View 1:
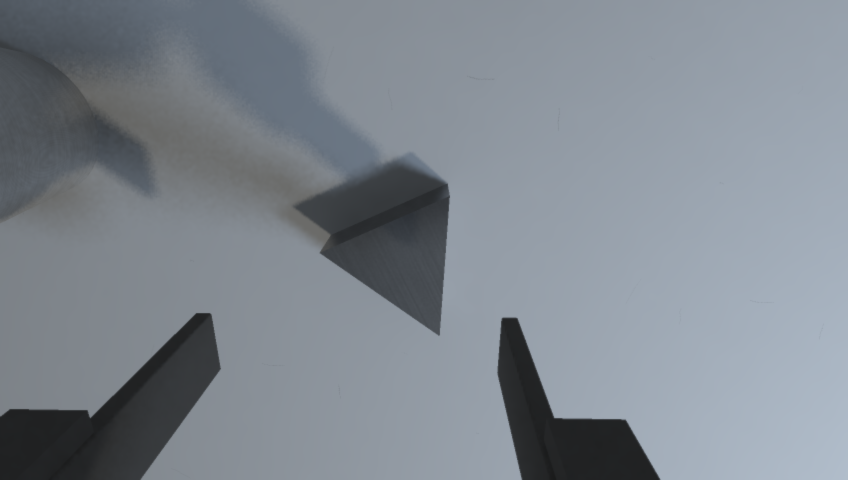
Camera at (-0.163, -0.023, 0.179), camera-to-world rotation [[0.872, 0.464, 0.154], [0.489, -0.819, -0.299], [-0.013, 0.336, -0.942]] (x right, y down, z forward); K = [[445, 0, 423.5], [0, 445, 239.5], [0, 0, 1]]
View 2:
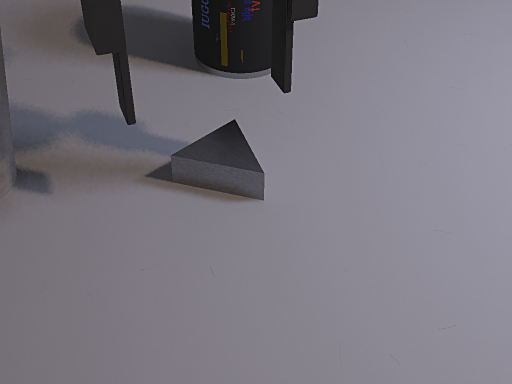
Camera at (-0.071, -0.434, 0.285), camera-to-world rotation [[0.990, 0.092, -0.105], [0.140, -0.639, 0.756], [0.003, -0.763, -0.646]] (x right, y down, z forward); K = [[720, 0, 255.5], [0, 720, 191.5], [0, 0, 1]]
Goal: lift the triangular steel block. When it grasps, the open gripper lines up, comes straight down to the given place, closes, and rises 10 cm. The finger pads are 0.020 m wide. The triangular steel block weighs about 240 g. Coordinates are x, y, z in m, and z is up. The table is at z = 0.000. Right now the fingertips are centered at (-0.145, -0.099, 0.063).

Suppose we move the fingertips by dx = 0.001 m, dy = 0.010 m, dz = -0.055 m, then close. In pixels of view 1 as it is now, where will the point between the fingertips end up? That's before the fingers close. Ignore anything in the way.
(391, 252)

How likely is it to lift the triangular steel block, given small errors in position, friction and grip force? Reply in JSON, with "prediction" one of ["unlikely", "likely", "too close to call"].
{"prediction": "likely"}
